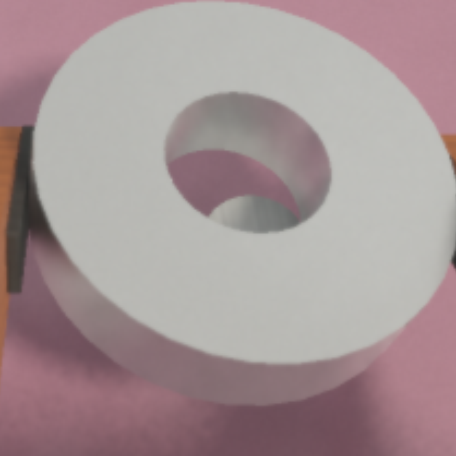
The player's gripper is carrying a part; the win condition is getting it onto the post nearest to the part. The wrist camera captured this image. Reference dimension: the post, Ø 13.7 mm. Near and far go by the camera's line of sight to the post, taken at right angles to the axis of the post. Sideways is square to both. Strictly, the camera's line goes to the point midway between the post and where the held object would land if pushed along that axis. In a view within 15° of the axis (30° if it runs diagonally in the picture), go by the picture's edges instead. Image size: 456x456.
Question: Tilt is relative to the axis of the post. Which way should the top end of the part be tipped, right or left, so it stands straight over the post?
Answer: It should be tipped left.
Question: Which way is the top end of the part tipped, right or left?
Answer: It's tipped right.
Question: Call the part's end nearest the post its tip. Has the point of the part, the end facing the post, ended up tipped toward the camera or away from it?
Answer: Toward the camera
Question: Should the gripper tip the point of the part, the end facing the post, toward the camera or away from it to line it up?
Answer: Away from it
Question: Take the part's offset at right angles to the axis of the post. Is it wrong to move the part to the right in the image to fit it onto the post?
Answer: No
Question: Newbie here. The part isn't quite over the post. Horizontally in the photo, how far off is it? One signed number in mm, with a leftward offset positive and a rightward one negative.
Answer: +5 mm
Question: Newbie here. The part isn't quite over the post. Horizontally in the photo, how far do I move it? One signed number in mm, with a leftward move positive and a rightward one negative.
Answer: -5 mm
